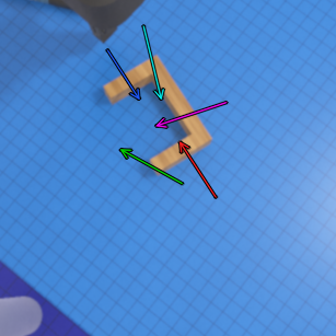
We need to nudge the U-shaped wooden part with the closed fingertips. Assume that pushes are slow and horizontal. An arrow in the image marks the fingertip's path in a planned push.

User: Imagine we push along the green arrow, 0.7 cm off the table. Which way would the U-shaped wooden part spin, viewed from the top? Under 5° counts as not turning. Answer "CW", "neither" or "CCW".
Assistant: CW
